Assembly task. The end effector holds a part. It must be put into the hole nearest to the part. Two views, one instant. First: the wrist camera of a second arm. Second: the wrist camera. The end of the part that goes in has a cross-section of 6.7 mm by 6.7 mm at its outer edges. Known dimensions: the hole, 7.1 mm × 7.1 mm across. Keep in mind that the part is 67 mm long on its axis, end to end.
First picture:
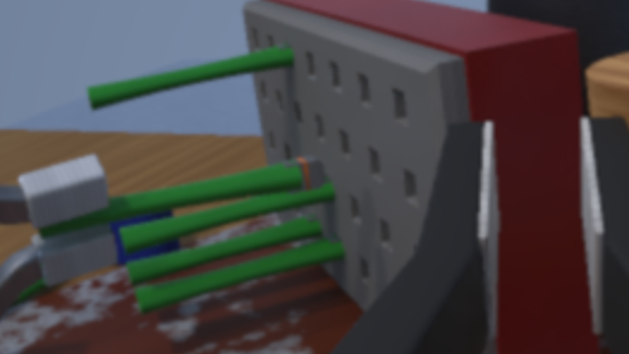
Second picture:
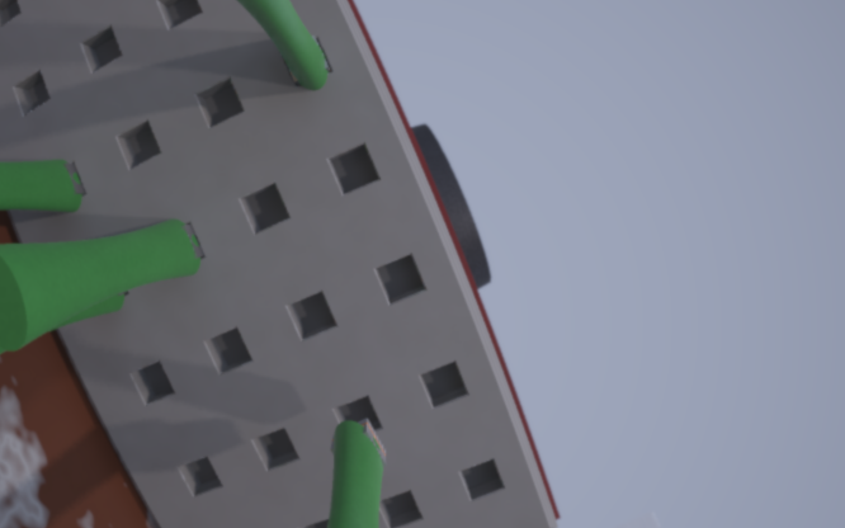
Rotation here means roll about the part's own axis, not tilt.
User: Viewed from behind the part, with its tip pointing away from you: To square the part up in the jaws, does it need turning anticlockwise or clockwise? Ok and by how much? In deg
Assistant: clockwise, 29 degrees
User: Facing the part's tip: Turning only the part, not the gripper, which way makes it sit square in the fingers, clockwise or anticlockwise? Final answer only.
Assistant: anticlockwise
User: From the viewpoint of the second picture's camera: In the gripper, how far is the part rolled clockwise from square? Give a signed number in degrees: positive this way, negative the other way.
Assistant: -29
